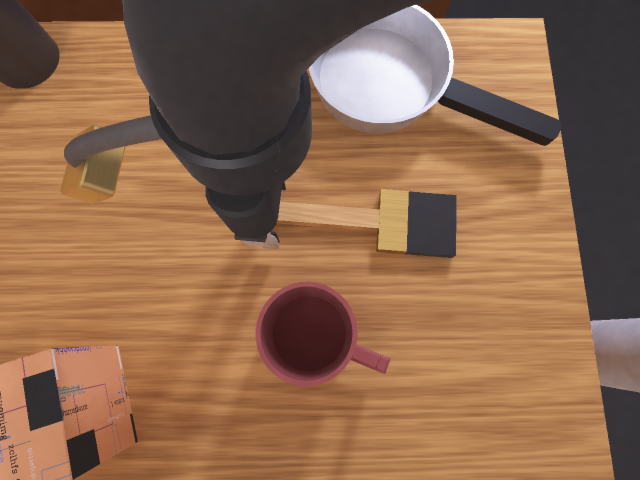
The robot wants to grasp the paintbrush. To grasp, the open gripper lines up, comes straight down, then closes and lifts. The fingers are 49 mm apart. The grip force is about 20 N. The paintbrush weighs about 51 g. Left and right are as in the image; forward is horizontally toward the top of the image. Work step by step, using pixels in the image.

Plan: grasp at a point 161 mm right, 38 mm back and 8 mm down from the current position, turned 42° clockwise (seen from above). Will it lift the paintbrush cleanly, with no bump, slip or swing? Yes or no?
Open fingertips: [430, 275] and [467, 239]
Their height above the table: 4 mm
Way in: clear.
The fingers overlap it by 8 mm from their tips.
They meet a corner or a slope.
That's too steep for friction to hold.
Answer: No
